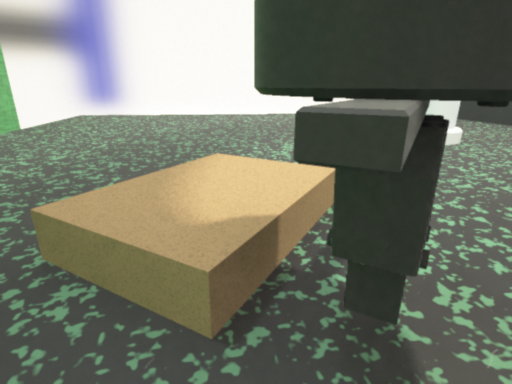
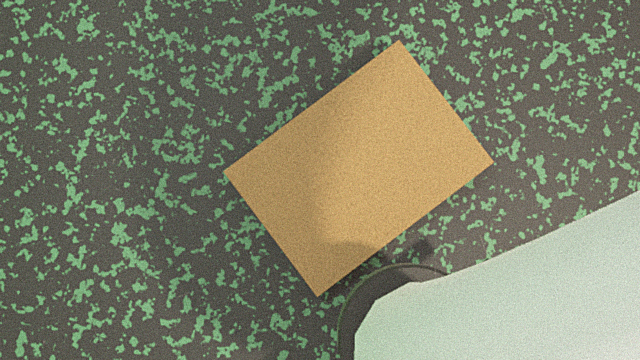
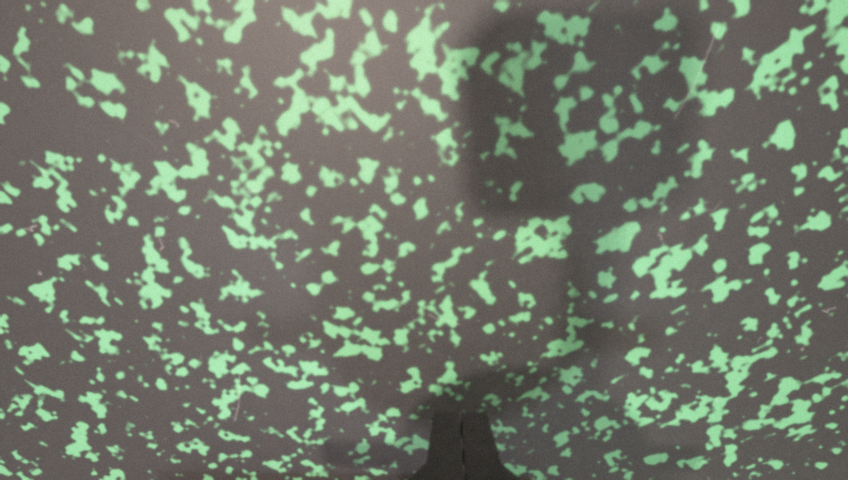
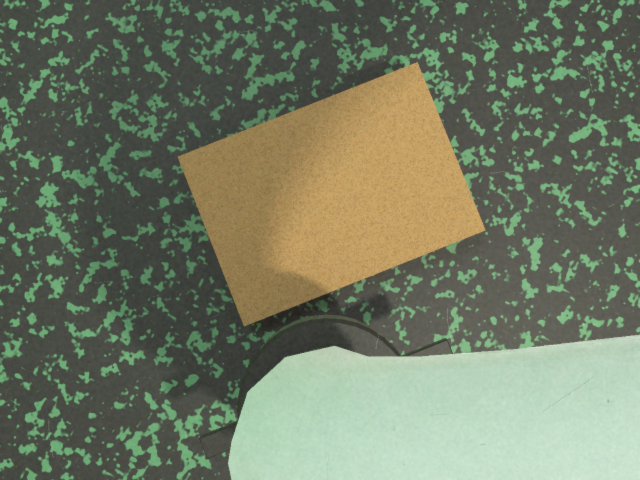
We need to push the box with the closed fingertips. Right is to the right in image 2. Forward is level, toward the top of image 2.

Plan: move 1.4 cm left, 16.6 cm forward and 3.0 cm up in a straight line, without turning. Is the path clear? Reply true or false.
false
